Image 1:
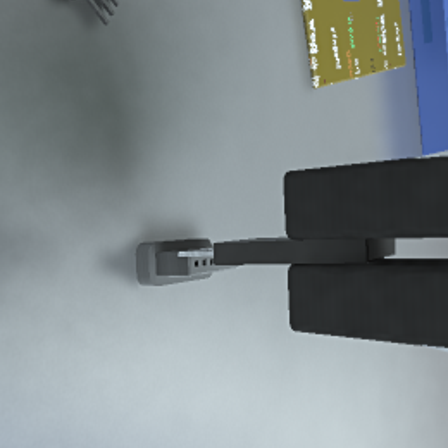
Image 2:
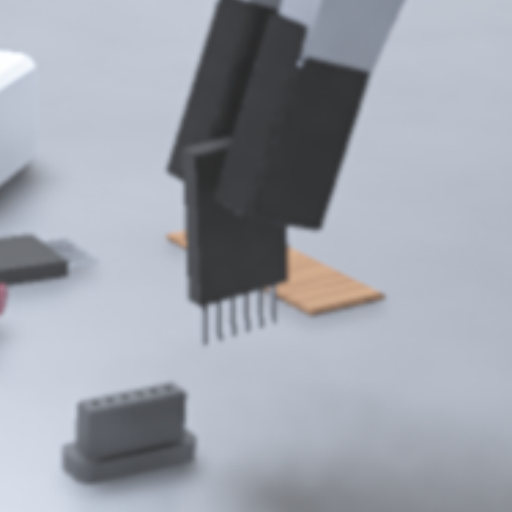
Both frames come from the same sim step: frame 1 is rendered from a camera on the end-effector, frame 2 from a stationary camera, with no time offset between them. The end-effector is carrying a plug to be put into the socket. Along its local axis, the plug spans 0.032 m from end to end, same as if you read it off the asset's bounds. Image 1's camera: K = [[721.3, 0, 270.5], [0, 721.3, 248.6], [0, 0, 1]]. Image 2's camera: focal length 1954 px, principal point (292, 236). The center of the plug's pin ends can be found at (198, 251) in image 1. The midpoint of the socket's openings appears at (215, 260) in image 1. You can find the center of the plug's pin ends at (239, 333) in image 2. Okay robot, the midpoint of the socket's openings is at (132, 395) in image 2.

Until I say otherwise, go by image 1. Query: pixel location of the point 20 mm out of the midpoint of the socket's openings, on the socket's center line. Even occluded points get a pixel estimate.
(306, 260)
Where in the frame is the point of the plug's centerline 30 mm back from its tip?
(369, 247)
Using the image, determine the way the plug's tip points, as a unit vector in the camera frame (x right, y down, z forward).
[-0.91, 0.02, 0.41]
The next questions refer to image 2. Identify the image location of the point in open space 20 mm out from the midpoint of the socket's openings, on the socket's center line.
(138, 273)
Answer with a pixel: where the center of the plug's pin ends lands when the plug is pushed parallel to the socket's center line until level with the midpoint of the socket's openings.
(236, 382)
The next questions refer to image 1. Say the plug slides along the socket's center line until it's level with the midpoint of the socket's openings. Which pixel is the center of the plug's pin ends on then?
(160, 252)
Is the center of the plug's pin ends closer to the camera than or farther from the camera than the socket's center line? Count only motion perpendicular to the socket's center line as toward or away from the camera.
Closer
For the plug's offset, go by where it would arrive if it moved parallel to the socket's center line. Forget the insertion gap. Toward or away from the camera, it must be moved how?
Away from the camera
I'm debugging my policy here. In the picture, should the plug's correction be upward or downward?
Downward
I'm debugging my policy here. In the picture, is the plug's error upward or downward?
Upward
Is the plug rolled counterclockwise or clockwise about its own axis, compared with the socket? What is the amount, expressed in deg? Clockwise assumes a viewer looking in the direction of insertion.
0 deg
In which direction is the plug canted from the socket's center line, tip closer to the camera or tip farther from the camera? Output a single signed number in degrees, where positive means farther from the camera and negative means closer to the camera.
-6
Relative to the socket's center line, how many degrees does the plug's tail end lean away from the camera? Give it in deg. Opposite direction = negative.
6
